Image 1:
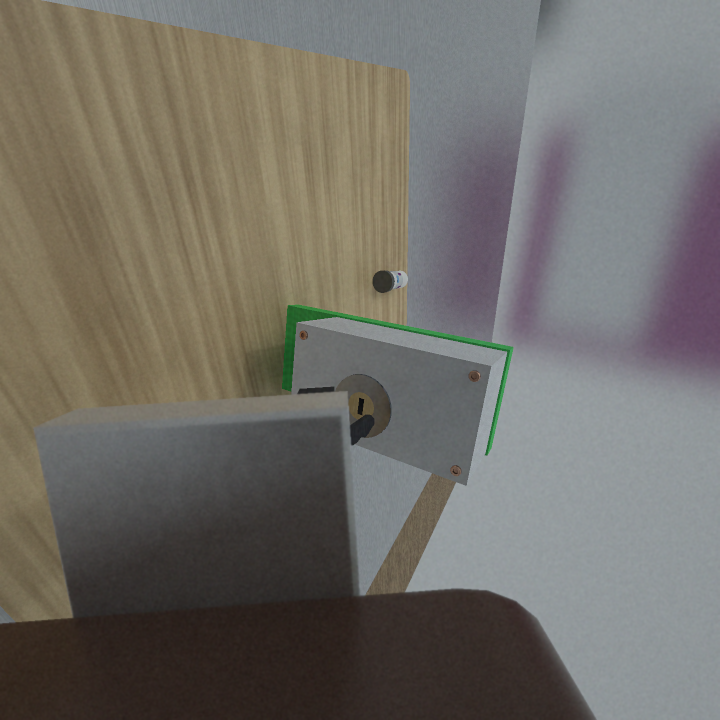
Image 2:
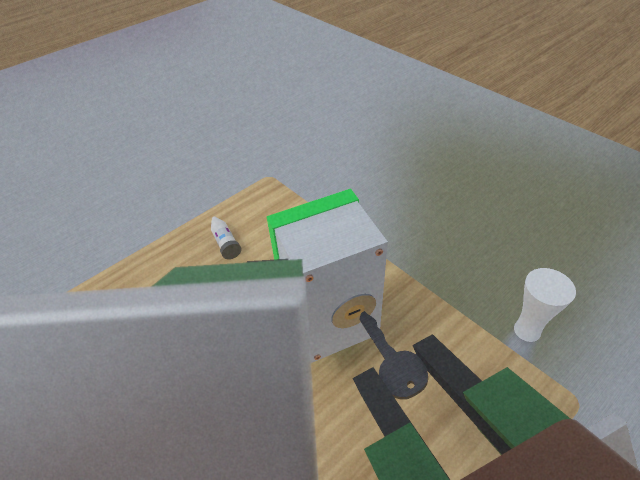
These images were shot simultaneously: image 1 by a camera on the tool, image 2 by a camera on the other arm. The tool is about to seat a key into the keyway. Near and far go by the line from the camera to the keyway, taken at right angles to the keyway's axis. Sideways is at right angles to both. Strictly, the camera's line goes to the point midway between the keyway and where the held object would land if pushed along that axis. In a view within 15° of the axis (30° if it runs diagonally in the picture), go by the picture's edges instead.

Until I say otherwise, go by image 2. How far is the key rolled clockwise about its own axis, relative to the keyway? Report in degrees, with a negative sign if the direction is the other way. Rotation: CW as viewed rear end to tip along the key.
-11
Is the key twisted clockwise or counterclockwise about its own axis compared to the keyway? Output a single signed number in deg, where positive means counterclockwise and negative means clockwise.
11
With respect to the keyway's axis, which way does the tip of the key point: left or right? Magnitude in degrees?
left, 2°
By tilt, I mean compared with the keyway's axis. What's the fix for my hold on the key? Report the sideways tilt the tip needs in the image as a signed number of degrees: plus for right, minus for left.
2°
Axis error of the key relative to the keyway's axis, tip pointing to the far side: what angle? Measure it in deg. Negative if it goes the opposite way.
1
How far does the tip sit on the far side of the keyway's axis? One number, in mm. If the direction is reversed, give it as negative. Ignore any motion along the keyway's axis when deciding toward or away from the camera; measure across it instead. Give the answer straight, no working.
-10
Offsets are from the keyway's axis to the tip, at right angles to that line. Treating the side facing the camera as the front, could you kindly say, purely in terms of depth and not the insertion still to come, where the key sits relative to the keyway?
In front of it
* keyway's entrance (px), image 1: (360, 406)
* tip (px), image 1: (372, 421)
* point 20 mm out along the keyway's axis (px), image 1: (338, 418)
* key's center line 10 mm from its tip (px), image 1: (361, 428)
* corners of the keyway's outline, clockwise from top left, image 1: (359, 397), (364, 399), (362, 415), (357, 413)
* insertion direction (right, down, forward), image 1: [0.49, -0.17, 0.86]
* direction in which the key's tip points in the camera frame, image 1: [0.47, -0.19, 0.86]
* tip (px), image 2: (363, 313)
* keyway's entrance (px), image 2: (354, 312)
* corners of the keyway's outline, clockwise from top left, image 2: (348, 313), (360, 308), (360, 311), (348, 315)
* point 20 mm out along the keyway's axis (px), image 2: (369, 337)
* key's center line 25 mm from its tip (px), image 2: (384, 345)
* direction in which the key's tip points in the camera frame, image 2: [-0.42, -0.63, 0.65]
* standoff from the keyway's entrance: 9 mm
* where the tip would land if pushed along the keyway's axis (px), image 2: (356, 301)
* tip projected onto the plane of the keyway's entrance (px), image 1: (381, 415)
